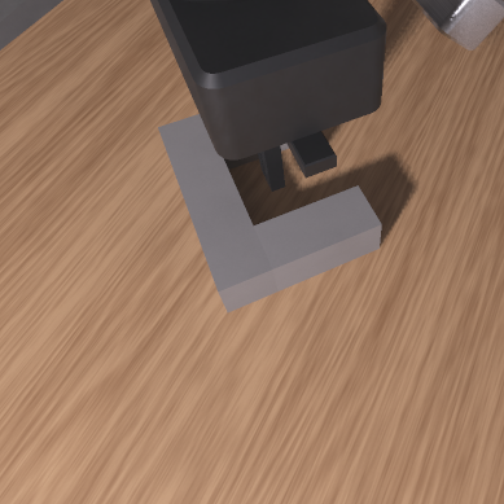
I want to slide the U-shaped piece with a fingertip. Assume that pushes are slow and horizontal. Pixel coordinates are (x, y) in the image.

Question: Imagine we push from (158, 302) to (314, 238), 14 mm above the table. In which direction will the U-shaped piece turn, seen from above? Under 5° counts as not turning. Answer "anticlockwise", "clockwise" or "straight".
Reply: anticlockwise
